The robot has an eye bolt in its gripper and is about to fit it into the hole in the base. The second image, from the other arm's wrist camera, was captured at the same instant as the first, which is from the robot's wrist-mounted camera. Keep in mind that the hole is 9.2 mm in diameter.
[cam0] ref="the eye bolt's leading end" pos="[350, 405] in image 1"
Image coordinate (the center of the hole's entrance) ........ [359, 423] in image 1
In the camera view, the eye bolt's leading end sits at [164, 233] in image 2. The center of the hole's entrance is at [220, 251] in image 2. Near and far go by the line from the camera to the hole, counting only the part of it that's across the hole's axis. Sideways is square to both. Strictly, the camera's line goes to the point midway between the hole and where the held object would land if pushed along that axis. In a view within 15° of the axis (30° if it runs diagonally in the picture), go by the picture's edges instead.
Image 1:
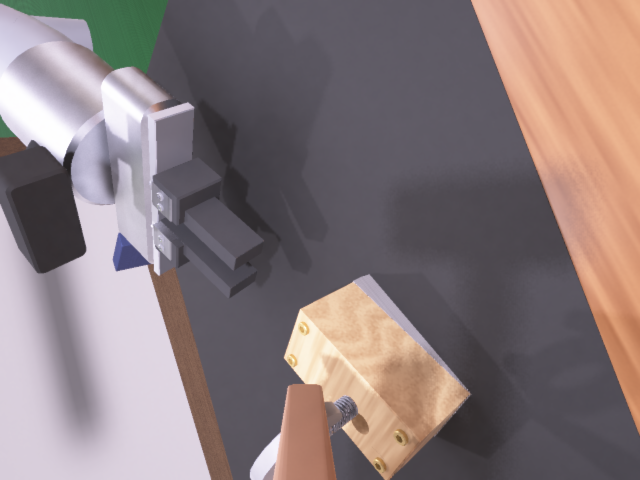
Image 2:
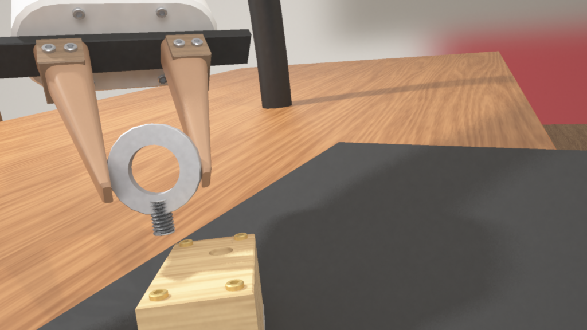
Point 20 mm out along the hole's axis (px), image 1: [321, 454]
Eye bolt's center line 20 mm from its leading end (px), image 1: [306, 438]
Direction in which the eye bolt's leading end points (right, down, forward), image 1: [0.73, -0.29, 0.62]
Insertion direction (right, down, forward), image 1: [0.73, -0.29, 0.62]
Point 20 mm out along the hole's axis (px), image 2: [214, 199]
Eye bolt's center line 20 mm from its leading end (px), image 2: [156, 178]
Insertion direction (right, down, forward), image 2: [0.10, 0.99, 0.12]
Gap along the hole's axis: 10 mm
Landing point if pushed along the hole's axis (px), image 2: [168, 260]
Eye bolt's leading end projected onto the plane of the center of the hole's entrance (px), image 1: [369, 390]

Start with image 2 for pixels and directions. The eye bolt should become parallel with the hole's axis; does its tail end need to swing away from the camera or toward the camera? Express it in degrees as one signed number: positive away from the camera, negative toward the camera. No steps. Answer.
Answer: 0.0

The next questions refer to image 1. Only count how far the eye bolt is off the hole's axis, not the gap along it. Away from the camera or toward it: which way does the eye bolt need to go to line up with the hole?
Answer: away

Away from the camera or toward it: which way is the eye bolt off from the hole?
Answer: toward
